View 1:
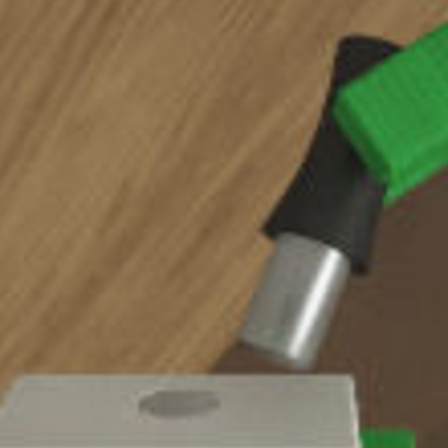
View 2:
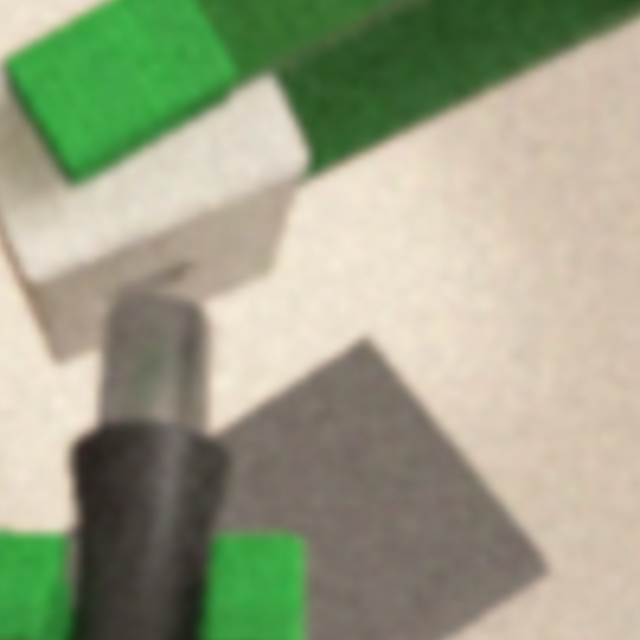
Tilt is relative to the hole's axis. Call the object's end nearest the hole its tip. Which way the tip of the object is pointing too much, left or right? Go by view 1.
It points too much to the left.
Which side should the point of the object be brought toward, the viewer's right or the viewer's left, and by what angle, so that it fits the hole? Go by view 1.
The viewer's right, 24°
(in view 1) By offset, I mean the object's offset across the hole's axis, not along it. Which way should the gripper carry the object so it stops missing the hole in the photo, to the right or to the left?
It should carry it to the left.
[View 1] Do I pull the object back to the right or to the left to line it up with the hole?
left
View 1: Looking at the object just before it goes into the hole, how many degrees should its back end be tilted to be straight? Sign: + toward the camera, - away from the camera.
+26°
